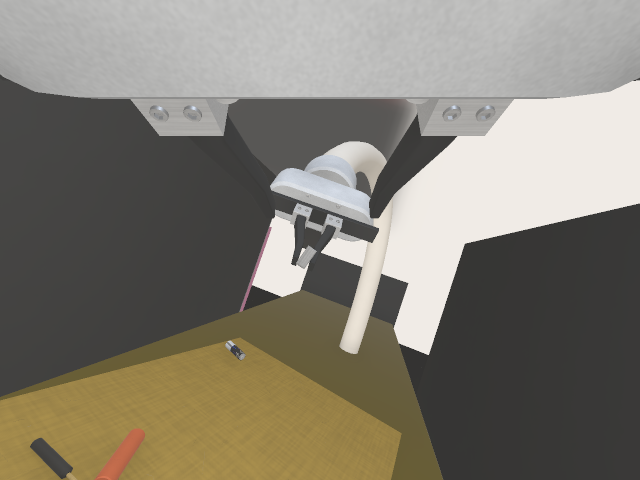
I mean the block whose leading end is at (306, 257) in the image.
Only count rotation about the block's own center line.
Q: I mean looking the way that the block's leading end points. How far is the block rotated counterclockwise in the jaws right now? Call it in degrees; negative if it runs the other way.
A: 16
